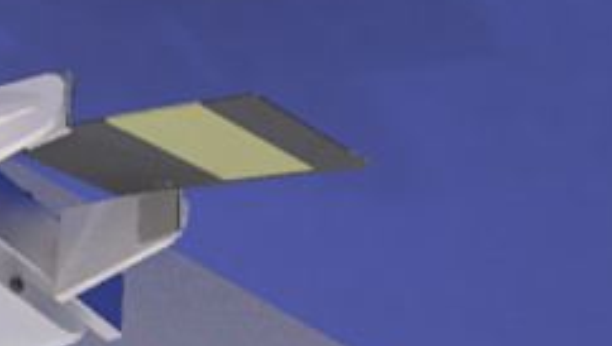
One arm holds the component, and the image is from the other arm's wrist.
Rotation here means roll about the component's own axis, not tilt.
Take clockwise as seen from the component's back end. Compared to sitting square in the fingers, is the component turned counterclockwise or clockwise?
Clockwise
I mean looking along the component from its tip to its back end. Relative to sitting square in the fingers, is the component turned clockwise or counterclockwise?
Counterclockwise
